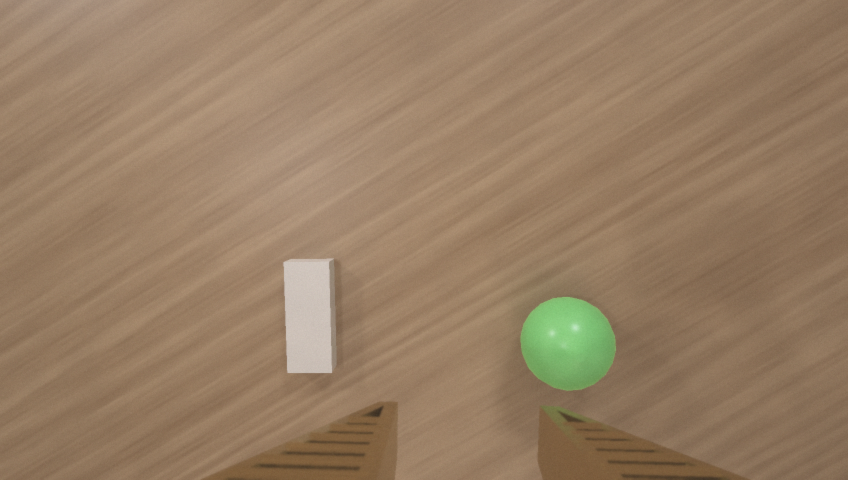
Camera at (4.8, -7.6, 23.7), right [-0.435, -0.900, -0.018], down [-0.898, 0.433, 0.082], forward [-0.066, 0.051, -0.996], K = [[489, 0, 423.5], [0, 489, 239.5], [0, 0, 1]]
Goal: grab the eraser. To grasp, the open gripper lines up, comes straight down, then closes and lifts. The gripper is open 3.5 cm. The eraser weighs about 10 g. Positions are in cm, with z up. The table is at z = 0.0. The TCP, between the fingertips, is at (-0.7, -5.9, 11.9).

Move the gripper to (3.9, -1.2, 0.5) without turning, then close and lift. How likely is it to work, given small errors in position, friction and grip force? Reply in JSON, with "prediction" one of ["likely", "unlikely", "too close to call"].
{"prediction": "too close to call"}

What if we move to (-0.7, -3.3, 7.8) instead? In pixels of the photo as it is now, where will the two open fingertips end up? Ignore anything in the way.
(338, 402) and (443, 405)
